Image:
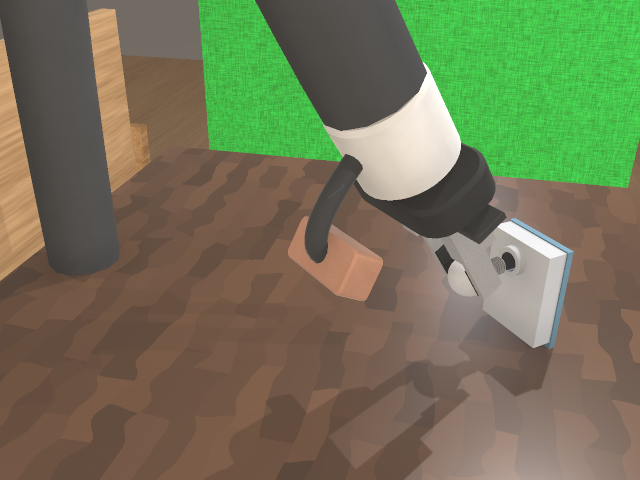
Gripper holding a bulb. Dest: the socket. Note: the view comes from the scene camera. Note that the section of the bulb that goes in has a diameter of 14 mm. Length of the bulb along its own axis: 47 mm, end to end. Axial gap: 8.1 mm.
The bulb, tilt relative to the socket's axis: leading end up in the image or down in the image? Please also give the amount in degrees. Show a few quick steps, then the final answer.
Leading end at (499, 265)
30 mm back along its center line: (470, 275)
If it were straight, that would be at (468, 274)
The difference has a component of 1.7 px down in the image
At about 1.35 px/mm, that's 1.7 / 1.35 = 1.3 mm
Its rear end leans asin(1.3 / 30) = 2° that way, so its leading end points up in the image
Answer: Up, 2 deg

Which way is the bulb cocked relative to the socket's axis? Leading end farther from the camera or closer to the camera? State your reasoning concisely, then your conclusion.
If it were straight, the bulb would be seen about 52° from end-on
It's seen about 49° from end-on
Its rear end leans 52 - 49 = 3° closer to the camera, so its leading end points farther from the camera
Answer: Farther
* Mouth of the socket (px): (508, 261)
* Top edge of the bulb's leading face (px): (496, 256)
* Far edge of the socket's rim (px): (502, 263)
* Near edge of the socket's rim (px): (514, 259)
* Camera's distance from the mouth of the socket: 53.8 cm
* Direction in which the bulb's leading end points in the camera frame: [0.86, -0.24, 0.46]
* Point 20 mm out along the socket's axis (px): (487, 267)
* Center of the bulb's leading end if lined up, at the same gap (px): (500, 264)
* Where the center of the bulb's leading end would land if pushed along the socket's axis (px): (508, 262)
